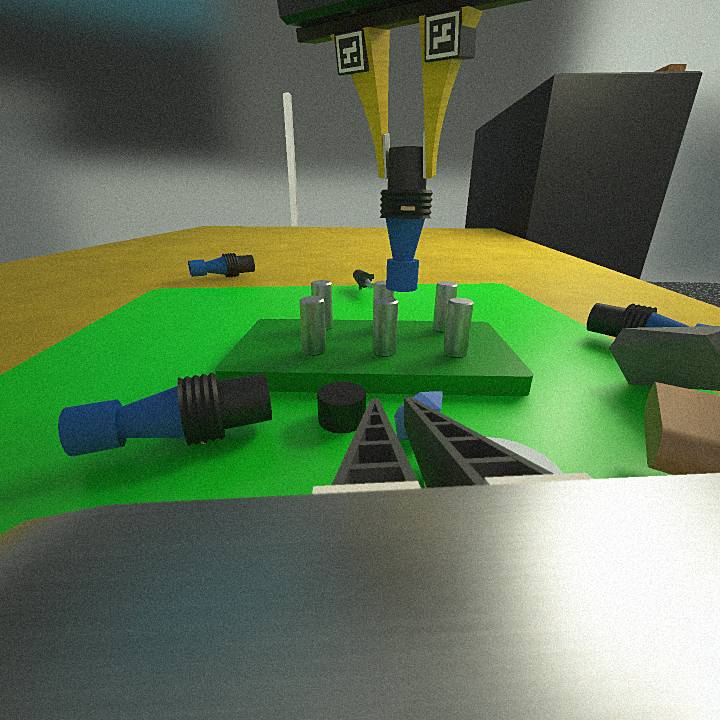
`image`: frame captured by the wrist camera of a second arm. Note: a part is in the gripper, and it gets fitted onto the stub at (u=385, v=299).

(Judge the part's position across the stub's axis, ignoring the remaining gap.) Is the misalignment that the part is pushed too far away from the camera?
Yes
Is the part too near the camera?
No
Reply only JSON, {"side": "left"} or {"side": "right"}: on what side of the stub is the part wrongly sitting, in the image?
{"side": "right"}
